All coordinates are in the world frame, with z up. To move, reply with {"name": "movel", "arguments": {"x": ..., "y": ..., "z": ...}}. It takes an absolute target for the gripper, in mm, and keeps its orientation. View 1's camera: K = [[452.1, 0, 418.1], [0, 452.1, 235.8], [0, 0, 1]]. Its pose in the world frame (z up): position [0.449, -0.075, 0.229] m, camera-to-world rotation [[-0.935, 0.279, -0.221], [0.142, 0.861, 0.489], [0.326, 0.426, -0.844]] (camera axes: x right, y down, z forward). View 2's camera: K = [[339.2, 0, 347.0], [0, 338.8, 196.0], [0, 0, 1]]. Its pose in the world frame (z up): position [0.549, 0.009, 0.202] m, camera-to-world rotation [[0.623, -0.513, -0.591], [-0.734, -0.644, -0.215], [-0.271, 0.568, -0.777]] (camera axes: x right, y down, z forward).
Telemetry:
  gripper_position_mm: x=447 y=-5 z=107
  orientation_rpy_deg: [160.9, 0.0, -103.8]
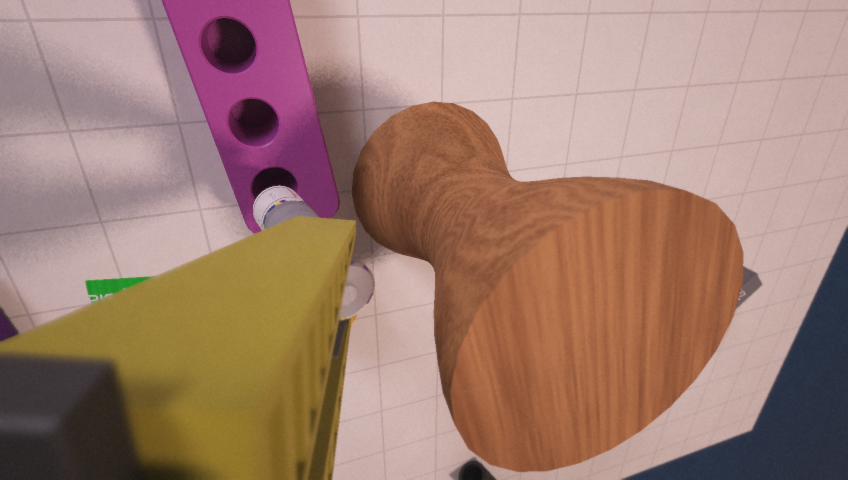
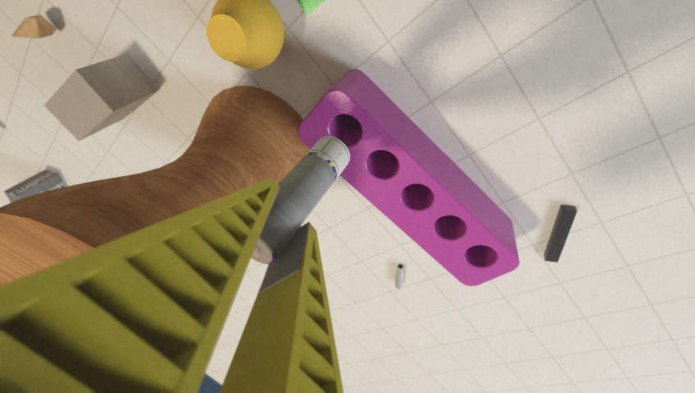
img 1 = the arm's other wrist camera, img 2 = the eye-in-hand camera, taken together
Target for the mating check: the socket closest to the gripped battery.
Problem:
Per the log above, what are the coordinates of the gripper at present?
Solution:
x=447 y=-5 z=107

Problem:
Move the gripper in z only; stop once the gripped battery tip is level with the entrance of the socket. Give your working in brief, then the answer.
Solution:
Now at x=447 y=-5 z=107
Move by x=0 y=0 z=-24
x: 447 + 0 = 447
y: -5 + 0 = -5
z: 107 - 24 = 83
Final answer: {"name": "movel", "arguments": {"x": 447, "y": -5, "z": 83}}
